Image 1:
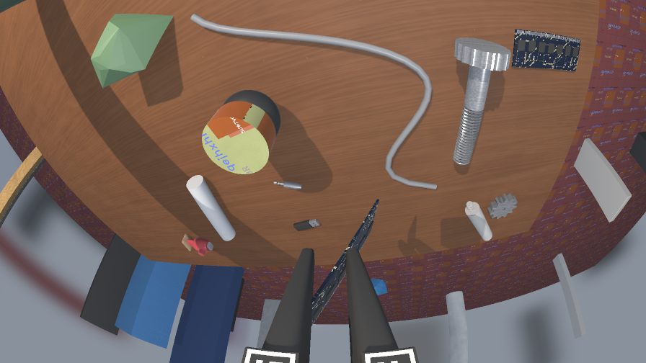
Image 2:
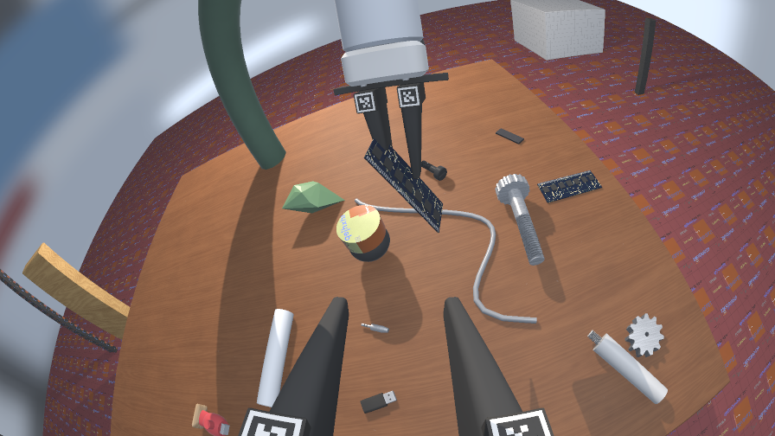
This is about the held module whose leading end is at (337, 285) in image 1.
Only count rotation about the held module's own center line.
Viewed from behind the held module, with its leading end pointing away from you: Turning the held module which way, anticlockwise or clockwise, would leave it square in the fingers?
Anticlockwise
